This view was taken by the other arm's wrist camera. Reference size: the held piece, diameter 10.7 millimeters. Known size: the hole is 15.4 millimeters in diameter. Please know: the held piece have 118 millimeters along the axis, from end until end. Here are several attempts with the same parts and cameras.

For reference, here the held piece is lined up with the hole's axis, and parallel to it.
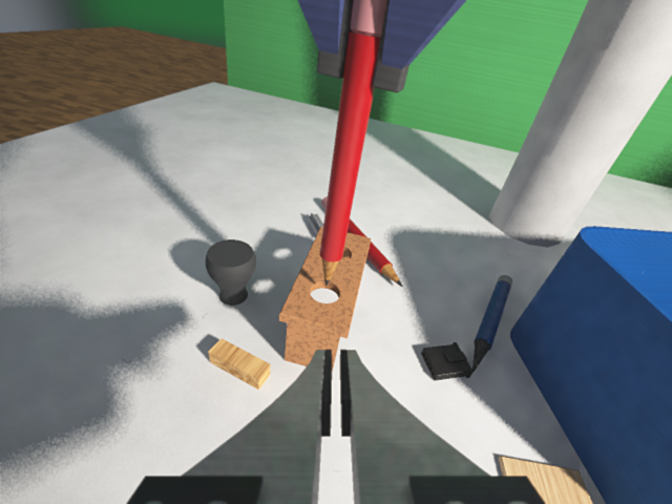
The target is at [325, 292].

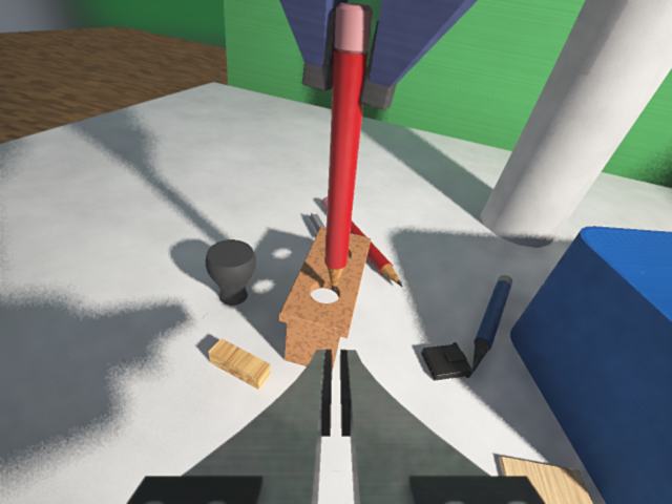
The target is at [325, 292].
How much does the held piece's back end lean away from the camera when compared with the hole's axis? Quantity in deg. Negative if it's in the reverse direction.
-1.9
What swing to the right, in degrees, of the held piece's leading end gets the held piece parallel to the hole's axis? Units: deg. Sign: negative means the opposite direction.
-4.3
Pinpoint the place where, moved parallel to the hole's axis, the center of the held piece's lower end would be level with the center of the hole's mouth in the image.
[333, 290]

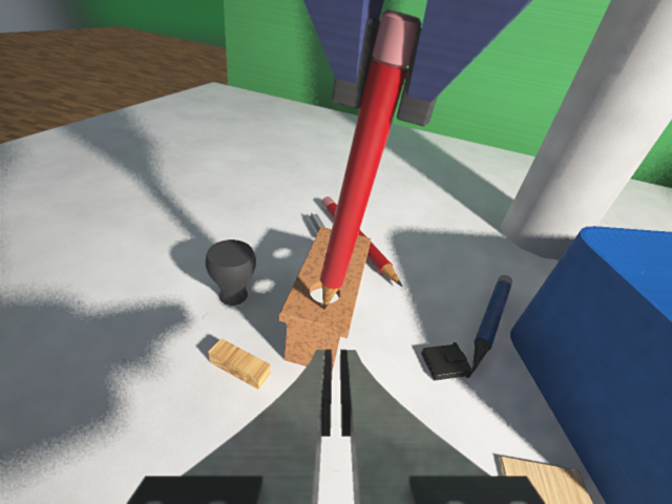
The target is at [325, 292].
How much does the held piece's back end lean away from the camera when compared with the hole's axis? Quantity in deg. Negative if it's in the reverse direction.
-1.4
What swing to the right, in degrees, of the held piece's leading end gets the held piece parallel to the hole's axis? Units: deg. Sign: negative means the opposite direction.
3.7
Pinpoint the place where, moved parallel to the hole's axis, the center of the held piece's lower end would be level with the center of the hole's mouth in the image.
[324, 308]

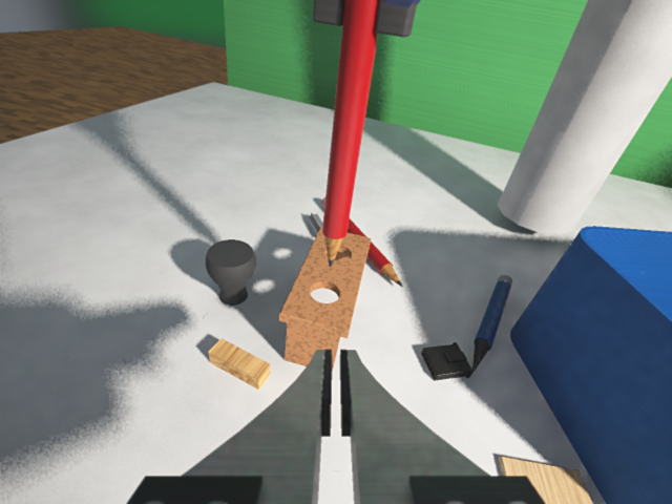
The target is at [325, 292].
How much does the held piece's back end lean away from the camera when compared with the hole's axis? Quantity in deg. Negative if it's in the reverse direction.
-0.4
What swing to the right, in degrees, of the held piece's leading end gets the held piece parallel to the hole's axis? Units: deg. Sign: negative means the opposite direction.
-1.5
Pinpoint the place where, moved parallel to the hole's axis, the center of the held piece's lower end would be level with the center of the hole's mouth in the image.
[325, 295]

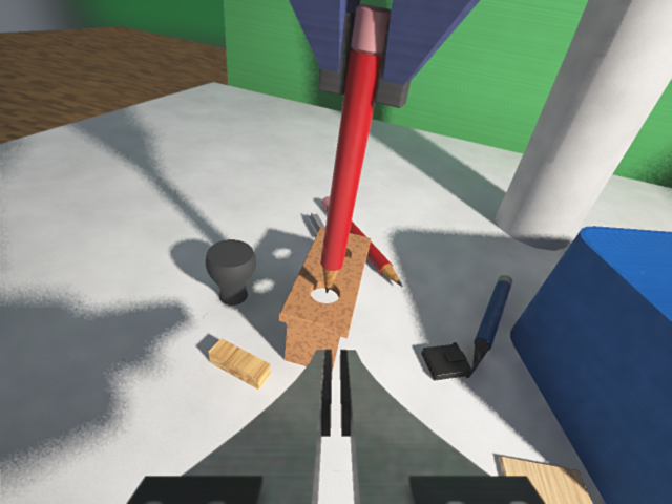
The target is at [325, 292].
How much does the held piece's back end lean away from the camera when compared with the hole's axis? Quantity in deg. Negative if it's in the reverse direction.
0.0
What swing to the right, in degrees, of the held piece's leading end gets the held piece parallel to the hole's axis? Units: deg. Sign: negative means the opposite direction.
0.1
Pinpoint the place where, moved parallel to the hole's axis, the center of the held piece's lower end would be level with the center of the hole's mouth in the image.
[326, 292]

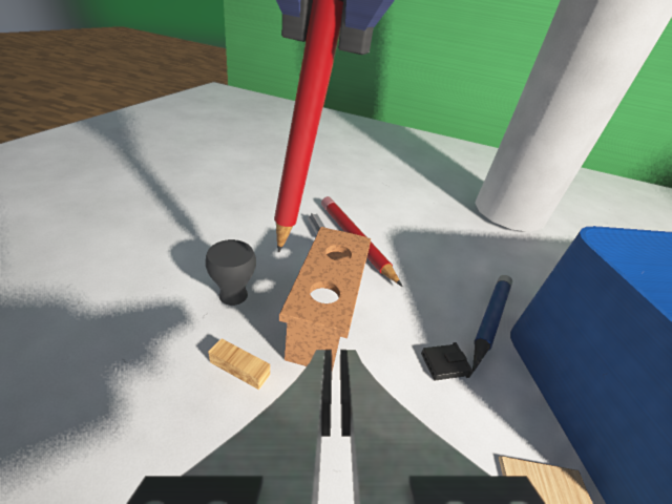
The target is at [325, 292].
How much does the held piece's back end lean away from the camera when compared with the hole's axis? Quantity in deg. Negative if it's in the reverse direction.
0.6
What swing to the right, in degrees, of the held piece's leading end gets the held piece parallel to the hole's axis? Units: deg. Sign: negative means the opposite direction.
7.1
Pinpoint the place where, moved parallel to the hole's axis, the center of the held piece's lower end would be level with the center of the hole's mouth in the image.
[278, 270]
